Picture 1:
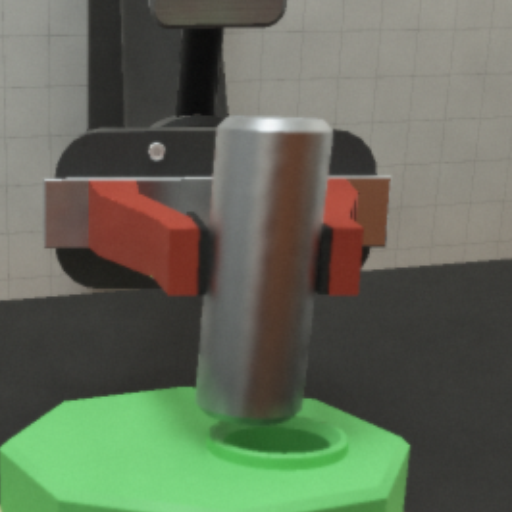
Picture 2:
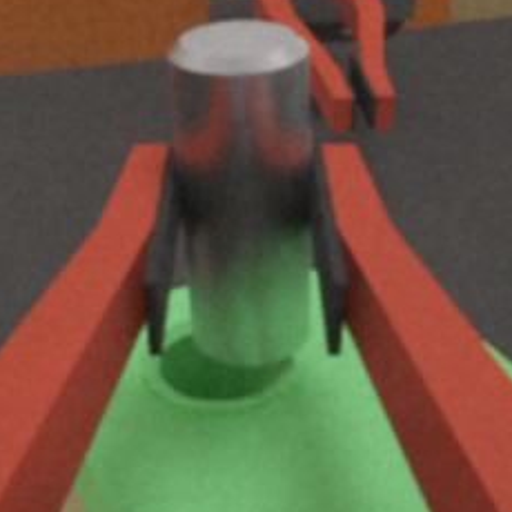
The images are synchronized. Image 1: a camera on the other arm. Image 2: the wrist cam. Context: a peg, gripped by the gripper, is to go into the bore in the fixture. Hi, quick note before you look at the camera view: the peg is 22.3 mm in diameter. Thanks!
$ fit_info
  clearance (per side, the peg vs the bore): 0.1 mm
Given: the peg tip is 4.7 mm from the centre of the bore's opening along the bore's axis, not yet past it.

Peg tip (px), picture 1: (247, 413)
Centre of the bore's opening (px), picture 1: (277, 433)
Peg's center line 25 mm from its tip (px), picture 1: (258, 295)
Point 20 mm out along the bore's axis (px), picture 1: (282, 341)
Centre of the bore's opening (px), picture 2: (217, 355)
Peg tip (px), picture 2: (251, 336)
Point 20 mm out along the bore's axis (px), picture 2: (215, 270)
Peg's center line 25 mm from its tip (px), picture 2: (246, 225)
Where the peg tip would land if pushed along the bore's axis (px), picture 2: (251, 354)
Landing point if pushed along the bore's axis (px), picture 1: (246, 434)
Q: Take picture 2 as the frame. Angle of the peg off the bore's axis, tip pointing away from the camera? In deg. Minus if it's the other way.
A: 1
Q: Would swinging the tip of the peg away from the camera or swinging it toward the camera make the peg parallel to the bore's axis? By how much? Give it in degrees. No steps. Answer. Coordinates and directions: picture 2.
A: 1° toward
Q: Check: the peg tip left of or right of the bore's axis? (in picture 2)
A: Right
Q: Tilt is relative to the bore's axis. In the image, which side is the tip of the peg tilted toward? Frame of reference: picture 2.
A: Right
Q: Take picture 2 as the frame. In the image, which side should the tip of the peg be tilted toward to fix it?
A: Left
